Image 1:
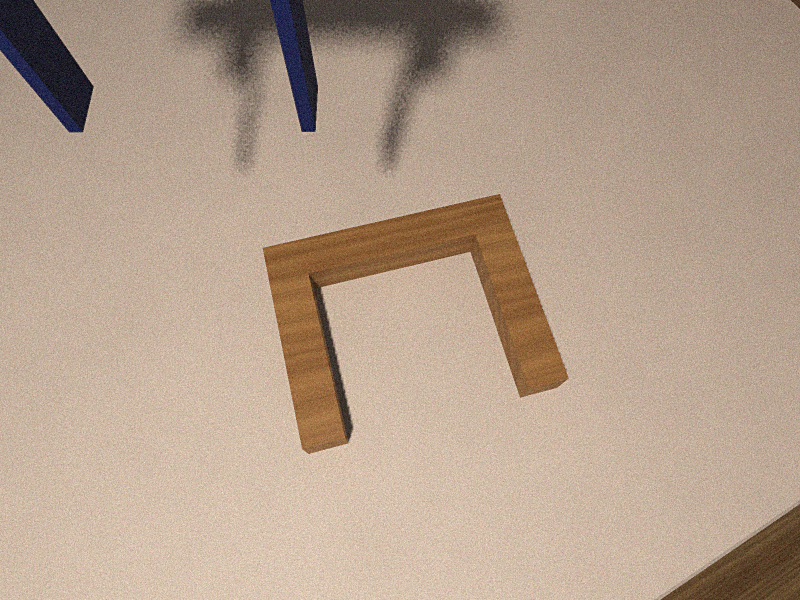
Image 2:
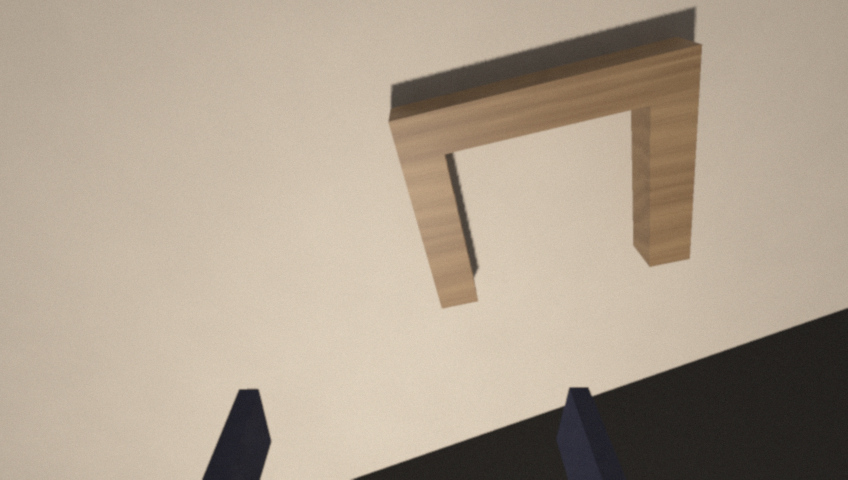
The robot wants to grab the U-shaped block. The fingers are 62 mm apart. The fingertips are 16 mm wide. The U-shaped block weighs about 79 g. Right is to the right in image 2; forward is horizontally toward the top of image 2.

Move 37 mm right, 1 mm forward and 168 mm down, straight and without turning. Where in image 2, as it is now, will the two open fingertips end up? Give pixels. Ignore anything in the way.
[426, 140] and [546, 141]

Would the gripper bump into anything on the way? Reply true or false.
true

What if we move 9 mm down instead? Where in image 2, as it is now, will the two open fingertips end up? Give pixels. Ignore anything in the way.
[277, 380] and [550, 378]
